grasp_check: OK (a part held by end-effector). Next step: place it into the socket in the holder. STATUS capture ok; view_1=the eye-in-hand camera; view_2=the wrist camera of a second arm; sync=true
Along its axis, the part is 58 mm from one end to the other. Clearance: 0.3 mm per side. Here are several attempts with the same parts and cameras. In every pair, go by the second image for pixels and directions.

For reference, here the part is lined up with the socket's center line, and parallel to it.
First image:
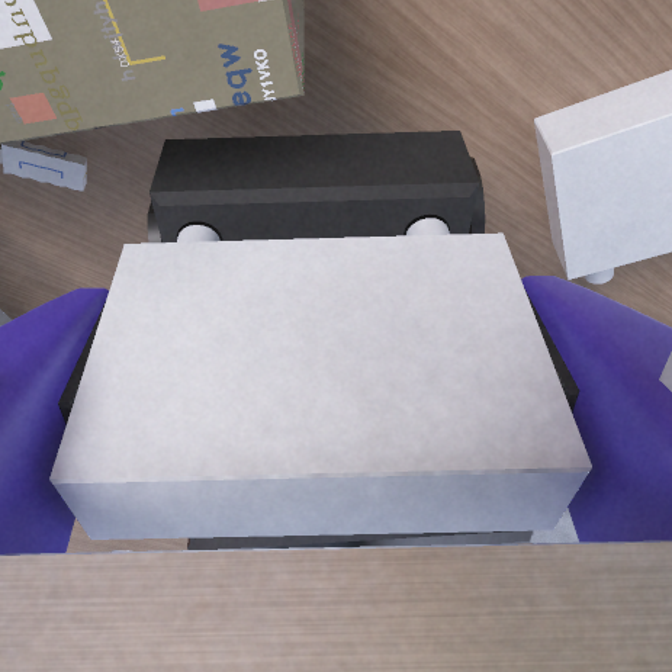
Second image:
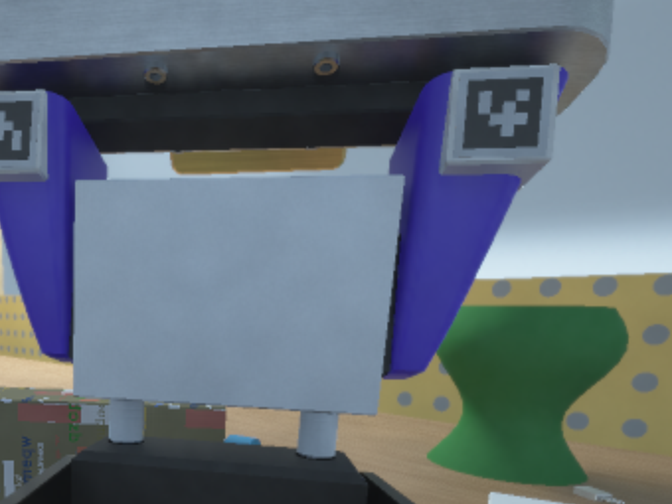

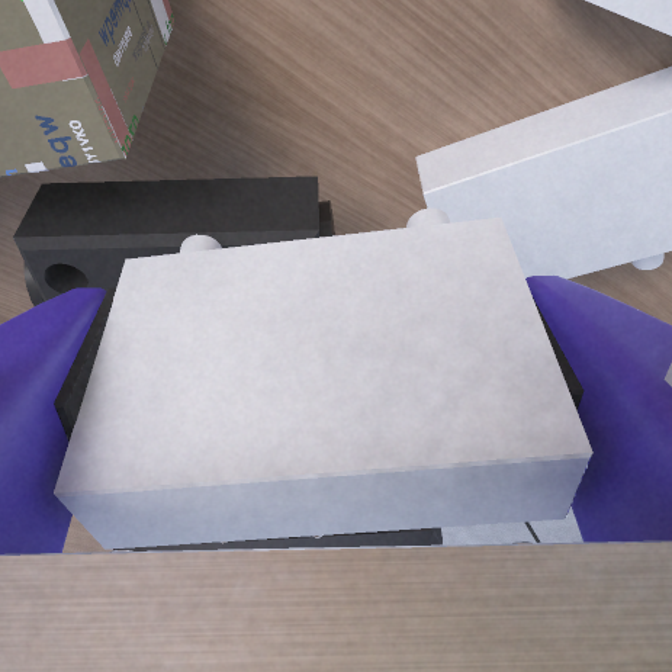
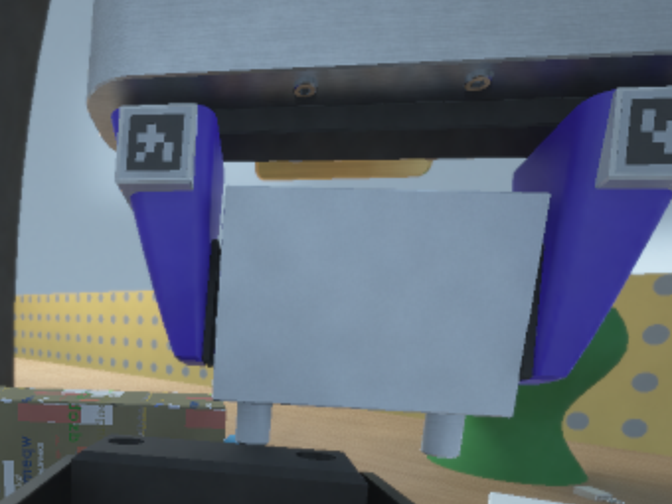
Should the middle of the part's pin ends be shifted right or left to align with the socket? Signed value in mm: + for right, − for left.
-29.8
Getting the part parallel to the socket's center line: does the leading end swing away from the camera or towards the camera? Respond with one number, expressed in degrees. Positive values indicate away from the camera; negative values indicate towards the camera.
0
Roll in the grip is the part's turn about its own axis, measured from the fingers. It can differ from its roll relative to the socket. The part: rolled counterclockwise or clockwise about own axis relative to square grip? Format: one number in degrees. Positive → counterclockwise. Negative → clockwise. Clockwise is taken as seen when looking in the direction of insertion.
6
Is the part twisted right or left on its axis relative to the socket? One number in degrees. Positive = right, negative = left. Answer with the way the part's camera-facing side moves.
6

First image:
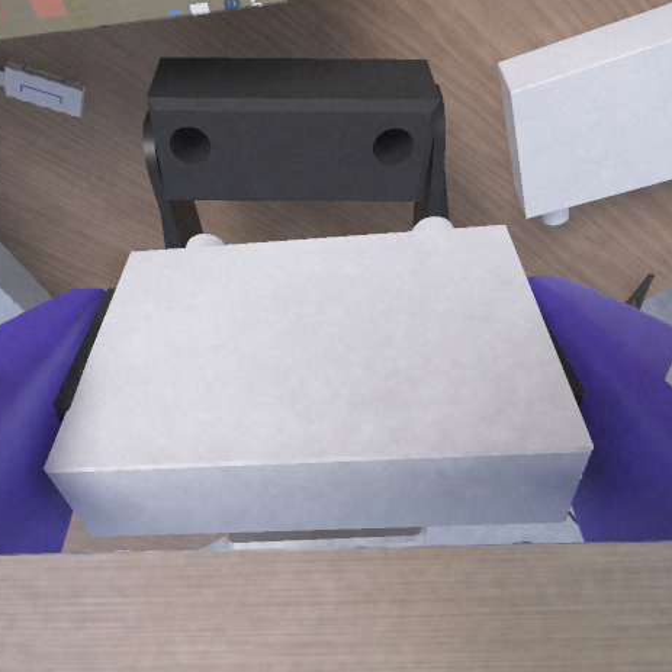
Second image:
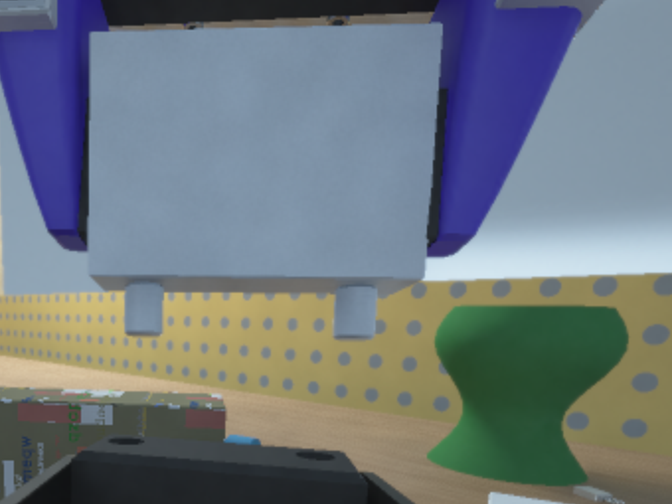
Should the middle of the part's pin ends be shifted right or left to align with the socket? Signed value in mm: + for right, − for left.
-4.9
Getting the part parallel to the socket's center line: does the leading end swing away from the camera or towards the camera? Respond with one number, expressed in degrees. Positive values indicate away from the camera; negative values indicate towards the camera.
5
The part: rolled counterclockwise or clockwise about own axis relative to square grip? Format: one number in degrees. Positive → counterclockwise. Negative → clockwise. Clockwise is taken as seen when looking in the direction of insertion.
4
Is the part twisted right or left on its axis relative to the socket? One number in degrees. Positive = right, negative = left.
7
